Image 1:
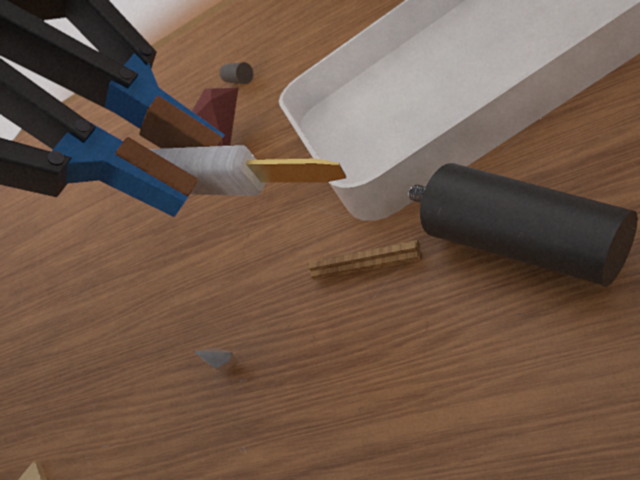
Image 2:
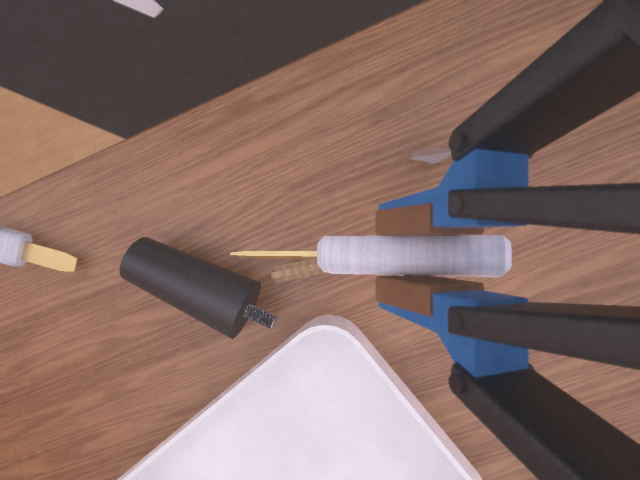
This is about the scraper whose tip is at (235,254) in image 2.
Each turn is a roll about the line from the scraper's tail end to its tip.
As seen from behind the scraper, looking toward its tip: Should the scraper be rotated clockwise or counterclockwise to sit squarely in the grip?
Counterclockwise
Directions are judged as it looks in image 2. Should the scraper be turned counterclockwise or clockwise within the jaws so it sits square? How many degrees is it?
Counterclockwise, 8.3 deg
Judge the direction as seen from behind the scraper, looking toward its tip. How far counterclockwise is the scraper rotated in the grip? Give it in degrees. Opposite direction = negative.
-8.3
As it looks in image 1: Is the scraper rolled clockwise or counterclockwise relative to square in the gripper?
Counterclockwise
